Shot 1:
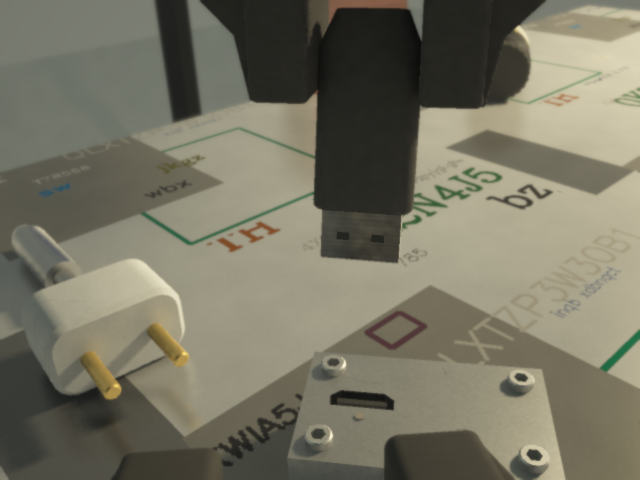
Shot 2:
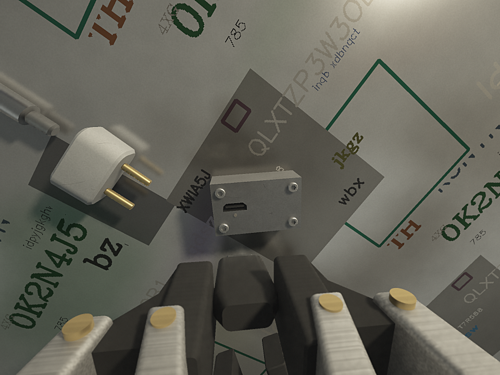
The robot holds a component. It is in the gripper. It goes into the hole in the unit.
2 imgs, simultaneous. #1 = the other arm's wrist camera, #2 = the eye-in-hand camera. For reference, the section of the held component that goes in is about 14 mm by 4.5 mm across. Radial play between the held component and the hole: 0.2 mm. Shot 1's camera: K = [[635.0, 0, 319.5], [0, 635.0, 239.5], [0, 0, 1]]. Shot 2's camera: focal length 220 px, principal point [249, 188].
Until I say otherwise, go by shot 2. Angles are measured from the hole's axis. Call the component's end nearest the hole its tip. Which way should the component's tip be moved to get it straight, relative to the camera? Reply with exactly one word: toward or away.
toward

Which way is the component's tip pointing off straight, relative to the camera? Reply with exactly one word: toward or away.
away

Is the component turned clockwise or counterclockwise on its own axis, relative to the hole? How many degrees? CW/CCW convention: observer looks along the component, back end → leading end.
2° clockwise

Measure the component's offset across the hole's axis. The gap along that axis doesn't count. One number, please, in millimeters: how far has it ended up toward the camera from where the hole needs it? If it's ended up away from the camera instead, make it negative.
-7.6 mm
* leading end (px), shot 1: [360, 257]
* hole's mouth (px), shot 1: [361, 399]
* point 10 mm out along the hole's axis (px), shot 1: [362, 365]
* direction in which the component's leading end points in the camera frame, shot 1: [-0.04, 0.97, 0.22]
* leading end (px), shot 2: [239, 259]
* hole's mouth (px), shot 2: [234, 207]
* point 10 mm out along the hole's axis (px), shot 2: [235, 213]
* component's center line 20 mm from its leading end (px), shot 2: [242, 278]
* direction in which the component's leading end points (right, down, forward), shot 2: [-0.09, 0.00, 1.00]
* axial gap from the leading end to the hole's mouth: 41.8 mm
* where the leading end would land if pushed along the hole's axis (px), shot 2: [236, 218]
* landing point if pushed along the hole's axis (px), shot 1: [360, 425]

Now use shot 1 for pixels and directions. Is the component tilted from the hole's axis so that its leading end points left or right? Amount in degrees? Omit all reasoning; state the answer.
3° left

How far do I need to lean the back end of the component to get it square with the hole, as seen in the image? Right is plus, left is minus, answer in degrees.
-3°

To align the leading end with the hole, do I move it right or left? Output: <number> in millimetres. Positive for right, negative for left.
+0.3
